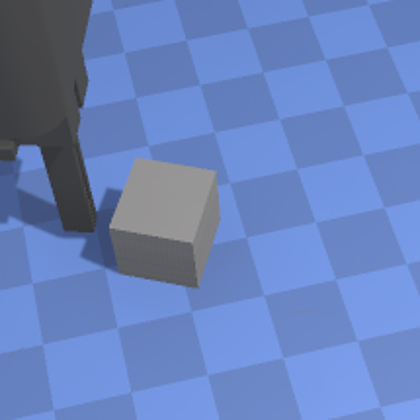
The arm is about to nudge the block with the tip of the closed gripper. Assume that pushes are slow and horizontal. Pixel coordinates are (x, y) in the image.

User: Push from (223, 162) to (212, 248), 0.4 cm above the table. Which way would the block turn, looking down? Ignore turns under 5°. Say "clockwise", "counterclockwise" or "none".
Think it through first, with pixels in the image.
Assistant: In the image, it goes mostly down.
The center of mass is at (167, 223). Projected to the push's height, it's at (169, 240).
The push's line passes right of the center of mass.
Pushing down, right of the center of mass, turns it clockwise.
Answer: clockwise
